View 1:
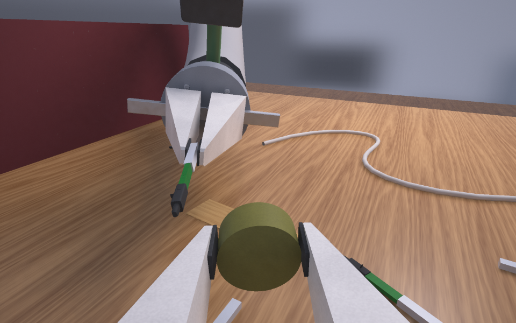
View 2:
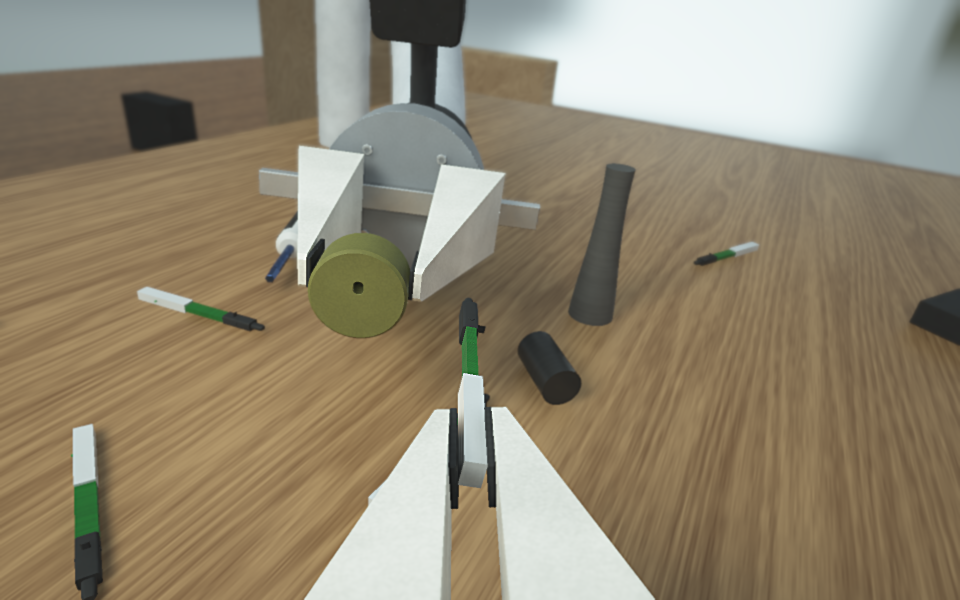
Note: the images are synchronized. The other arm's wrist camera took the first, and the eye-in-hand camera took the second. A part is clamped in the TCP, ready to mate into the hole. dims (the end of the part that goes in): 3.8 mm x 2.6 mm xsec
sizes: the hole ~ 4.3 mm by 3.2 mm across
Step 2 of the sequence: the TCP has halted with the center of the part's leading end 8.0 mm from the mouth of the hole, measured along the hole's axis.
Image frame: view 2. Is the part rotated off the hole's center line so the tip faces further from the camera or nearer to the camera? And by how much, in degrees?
0°
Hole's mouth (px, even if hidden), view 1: (256, 227)
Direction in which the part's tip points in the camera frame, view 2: [-0.03, -0.44, 0.90]
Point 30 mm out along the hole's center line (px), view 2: (340, 335)
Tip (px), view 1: (174, 214)
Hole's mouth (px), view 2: (358, 288)
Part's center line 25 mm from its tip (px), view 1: (183, 185)
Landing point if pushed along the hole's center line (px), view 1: (171, 226)

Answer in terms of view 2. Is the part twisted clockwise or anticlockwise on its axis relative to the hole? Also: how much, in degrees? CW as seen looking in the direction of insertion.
5° clockwise

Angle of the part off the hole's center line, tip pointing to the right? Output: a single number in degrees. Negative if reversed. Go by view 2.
0

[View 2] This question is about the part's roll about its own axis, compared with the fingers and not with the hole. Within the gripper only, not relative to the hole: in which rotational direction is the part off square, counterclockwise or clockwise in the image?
Clockwise
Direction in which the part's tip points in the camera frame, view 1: [0.07, 0.43, -0.90]
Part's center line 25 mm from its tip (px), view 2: (469, 343)
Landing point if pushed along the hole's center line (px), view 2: (467, 290)
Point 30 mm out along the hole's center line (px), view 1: (252, 190)
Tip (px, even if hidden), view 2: (468, 301)
